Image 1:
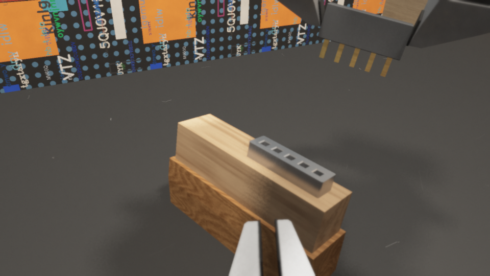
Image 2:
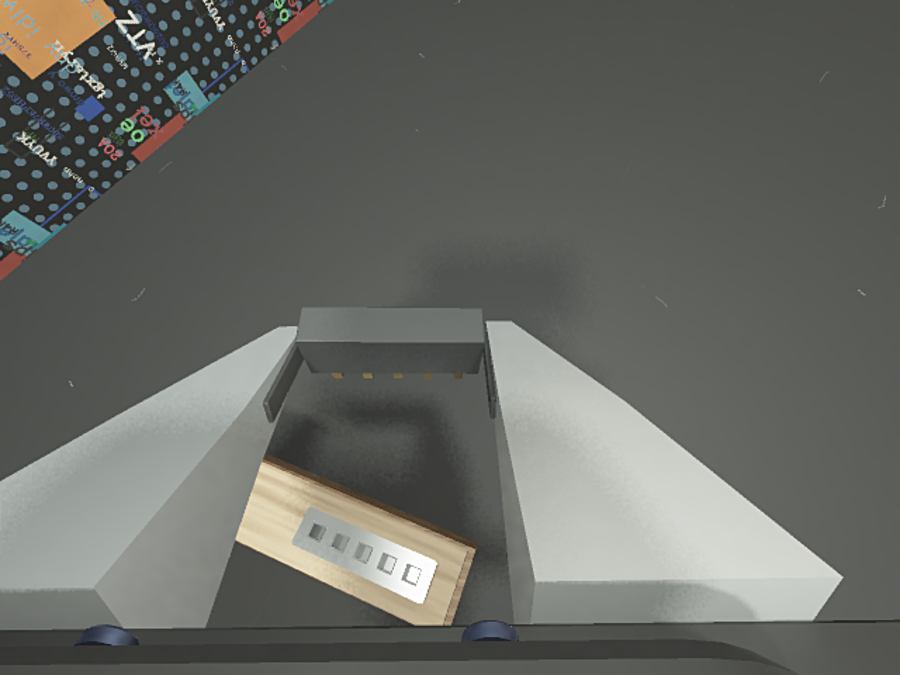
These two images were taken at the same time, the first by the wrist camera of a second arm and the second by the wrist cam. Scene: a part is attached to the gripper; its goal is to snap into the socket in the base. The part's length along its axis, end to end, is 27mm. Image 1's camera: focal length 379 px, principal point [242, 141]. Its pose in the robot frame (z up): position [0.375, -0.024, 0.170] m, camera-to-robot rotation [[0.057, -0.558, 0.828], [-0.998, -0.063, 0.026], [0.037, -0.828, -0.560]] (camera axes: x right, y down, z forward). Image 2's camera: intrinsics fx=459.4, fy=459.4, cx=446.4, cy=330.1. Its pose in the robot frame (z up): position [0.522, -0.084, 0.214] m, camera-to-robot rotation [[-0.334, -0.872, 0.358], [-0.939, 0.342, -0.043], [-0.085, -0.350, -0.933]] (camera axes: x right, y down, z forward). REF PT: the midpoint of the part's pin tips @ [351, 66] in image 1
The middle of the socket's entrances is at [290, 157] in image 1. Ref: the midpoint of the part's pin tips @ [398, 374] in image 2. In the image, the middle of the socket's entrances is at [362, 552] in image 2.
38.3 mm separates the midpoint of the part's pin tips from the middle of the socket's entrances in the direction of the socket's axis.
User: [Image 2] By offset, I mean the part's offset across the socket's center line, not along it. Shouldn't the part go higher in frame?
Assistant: No
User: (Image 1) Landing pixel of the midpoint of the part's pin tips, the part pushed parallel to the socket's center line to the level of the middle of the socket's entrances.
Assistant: [332, 132]
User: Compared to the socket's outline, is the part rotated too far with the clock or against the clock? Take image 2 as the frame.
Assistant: against
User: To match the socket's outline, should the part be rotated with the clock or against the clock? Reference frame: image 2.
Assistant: with
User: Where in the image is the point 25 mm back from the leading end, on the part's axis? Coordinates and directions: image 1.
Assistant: [369, 16]
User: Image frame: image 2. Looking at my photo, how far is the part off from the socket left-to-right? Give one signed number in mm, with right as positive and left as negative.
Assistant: +13.4 mm
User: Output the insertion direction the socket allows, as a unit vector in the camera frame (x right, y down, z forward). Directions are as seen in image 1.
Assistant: [-0.14, 0.88, 0.46]
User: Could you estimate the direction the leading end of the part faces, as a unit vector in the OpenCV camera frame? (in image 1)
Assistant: [-0.21, 0.87, 0.45]
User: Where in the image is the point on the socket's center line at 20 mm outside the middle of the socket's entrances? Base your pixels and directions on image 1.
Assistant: [299, 118]
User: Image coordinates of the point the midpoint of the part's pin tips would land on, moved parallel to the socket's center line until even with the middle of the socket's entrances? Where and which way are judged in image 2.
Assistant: [412, 418]
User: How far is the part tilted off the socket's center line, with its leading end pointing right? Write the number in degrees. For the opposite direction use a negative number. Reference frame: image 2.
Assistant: -3.6
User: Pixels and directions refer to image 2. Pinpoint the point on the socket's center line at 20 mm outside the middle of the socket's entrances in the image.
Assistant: [348, 548]
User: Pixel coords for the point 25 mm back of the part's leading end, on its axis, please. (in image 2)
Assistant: [392, 327]
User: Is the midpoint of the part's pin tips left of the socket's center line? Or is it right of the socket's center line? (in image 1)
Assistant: right
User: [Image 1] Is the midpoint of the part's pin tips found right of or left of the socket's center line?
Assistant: right
